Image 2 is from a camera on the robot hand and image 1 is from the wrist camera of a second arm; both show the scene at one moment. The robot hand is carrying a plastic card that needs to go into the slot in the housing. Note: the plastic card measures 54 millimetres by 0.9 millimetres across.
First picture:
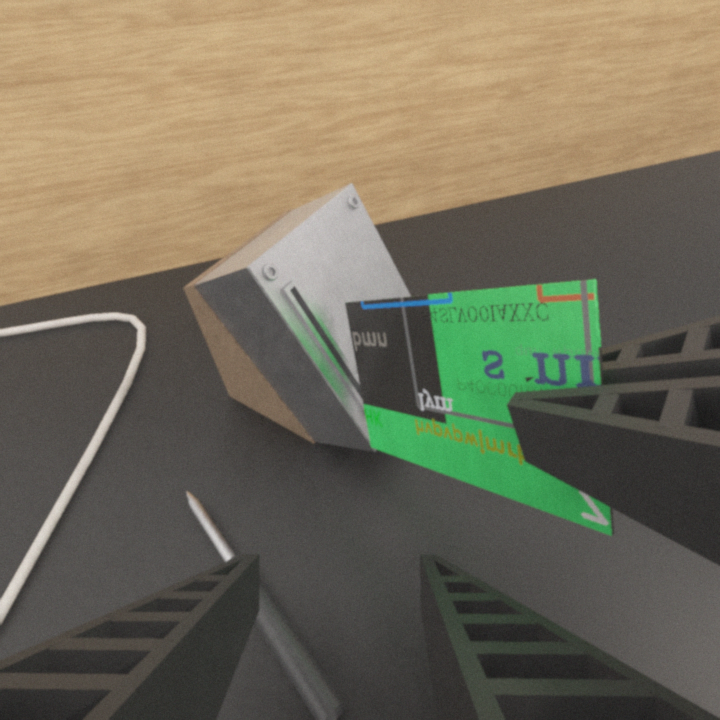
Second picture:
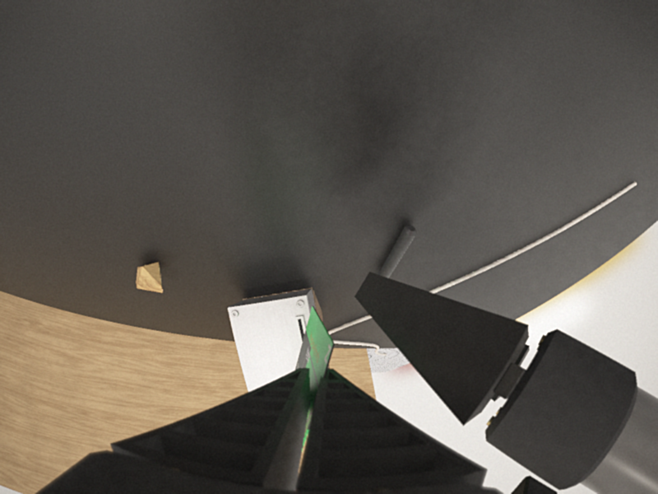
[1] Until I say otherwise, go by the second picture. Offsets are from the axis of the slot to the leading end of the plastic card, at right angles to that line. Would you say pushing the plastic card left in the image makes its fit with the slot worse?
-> Yes
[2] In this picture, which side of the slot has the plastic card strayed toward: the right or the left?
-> It has strayed toward the left.
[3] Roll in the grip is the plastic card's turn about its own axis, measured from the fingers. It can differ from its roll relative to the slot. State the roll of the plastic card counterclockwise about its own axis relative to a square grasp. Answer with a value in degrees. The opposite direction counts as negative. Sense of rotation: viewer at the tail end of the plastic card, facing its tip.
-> -16
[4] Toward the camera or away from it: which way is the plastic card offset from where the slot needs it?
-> Toward
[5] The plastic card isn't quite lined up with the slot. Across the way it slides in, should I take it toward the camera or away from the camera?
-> away
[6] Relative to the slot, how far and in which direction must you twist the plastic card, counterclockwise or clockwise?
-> Twist it 26° counterclockwise.
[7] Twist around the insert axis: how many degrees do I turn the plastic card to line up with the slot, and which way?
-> 26°, counterclockwise
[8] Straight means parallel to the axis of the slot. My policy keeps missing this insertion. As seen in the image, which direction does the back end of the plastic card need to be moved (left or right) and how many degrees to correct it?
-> Left, 10 degrees
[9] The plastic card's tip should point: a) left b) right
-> b
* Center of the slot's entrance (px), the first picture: (335, 353)
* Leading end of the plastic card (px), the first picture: (359, 376)
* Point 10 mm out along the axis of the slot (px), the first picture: (354, 352)
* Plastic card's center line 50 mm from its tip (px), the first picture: (466, 393)
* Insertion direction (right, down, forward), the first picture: [-0.70, 0.03, 0.72]
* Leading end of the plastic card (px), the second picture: (302, 342)
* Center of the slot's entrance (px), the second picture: (307, 356)
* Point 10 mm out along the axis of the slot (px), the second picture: (305, 361)
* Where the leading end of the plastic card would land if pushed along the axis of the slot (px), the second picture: (303, 341)
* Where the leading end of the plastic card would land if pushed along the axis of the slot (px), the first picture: (351, 376)
